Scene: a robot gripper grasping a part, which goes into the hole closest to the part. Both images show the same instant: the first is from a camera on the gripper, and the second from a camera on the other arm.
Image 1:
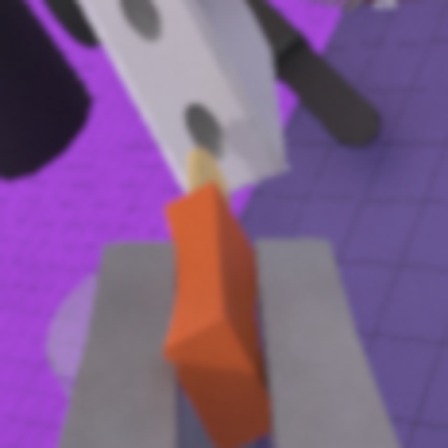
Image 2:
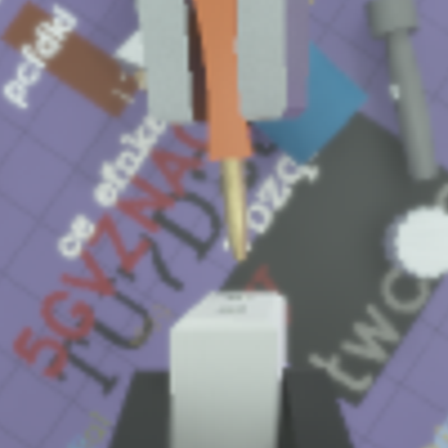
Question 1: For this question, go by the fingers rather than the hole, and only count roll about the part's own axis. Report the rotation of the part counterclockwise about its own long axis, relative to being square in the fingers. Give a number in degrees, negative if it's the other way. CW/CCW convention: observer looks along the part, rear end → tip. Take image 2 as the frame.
26
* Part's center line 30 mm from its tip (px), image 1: [220, 353]
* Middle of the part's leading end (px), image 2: [239, 257]

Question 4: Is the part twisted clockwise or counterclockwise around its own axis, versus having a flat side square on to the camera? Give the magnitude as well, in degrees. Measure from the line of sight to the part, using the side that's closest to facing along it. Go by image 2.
Hard to tell from this view: somewhere between 17° clockwise and 22° counterclockwise. A closer look or another angle would help.

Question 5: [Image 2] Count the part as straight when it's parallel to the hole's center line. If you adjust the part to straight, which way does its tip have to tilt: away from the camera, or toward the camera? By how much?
Toward the camera, 9 degrees
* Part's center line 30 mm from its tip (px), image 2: [218, 24]
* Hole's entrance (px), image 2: [240, 297]
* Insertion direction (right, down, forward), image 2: [0.00, 0.98, -0.17]
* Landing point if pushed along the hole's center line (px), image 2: [239, 297]
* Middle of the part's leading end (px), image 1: [208, 164]
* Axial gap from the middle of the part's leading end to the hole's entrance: 5 mm
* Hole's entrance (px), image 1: [205, 132]

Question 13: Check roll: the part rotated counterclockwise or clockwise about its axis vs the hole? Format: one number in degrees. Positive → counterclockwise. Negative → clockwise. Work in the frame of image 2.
3
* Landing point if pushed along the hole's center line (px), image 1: [206, 133]
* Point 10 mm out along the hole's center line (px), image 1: [209, 196]
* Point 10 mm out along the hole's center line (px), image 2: [240, 220]

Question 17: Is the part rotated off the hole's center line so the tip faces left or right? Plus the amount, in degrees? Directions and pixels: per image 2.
Right, 5°

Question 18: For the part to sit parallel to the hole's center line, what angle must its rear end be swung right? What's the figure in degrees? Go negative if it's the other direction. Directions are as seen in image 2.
5

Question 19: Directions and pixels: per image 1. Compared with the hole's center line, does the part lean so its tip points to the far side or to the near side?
Far side

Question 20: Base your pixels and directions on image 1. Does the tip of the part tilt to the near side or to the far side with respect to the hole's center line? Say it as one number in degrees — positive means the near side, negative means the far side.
-10

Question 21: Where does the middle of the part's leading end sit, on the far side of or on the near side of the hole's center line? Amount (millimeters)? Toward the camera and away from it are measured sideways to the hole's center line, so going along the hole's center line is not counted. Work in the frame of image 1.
0 mm
